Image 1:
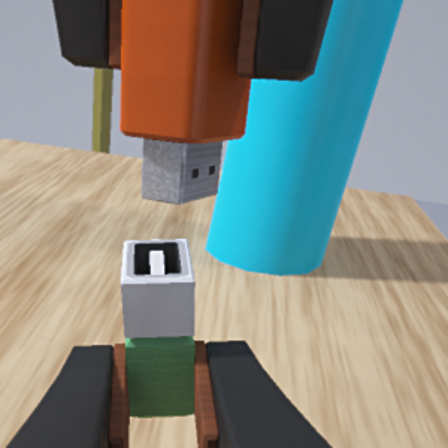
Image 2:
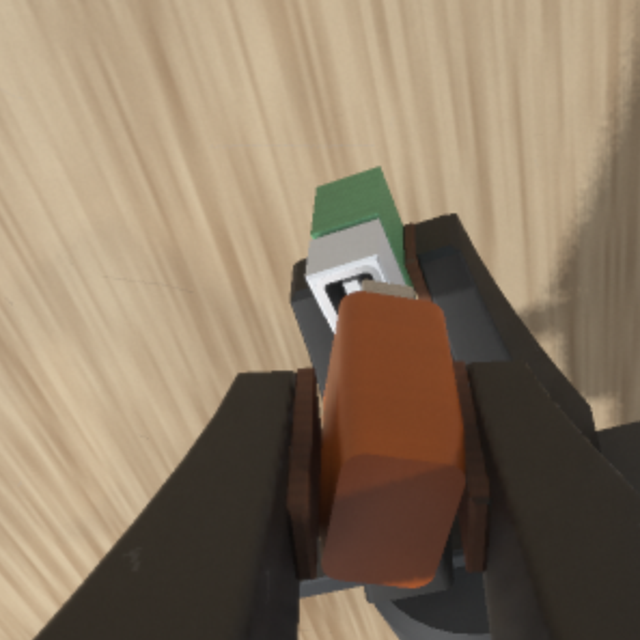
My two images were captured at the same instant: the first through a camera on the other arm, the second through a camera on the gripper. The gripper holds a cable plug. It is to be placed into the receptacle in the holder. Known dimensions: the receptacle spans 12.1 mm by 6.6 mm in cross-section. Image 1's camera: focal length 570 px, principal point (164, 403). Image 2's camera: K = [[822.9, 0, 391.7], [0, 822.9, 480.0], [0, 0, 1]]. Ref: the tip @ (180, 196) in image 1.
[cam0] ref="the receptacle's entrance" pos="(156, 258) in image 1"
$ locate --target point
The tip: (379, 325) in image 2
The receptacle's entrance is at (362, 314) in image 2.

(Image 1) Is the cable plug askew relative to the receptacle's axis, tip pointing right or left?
left

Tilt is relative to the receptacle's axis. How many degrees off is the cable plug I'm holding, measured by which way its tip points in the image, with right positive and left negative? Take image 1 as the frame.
-5°

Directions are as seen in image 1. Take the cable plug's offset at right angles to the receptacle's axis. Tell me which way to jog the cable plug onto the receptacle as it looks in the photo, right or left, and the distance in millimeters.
Left, 3.5 millimeters

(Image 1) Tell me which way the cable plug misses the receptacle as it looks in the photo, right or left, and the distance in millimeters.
Right, 3.5 millimeters

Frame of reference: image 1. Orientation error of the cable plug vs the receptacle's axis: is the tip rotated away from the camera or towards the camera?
towards

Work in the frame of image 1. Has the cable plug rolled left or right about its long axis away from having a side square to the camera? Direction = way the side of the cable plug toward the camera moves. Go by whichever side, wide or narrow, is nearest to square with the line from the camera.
left

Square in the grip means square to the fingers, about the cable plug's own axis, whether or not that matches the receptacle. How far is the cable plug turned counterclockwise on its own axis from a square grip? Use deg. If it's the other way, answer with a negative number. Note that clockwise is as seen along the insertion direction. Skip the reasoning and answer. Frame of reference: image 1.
-13

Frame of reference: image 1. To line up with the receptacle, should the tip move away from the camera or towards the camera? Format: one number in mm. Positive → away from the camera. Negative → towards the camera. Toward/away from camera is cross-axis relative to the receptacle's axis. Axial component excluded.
-3.1

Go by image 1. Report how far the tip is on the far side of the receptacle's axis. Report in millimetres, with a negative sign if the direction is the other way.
3.1

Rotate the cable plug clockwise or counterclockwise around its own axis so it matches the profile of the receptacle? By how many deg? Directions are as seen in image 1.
counterclockwise, 31°
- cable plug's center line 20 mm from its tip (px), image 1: (192, 25)
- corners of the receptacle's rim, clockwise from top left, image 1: (134, 243), (177, 242), (182, 274), (133, 275)
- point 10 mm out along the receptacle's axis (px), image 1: (154, 185)
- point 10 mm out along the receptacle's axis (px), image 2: (360, 363)
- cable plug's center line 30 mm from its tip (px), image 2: (388, 487)
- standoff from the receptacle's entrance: 7.6 mm
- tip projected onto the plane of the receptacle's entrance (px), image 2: (380, 288)
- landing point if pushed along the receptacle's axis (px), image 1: (180, 249)

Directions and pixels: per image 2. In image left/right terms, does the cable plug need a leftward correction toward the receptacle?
Yes

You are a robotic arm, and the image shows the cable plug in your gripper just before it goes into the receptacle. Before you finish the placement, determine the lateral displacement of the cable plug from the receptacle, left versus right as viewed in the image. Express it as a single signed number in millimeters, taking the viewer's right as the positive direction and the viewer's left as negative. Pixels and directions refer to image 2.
+2.2 mm

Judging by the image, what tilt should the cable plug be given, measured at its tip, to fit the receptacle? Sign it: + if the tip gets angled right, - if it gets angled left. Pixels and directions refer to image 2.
2°

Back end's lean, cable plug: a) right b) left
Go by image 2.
a
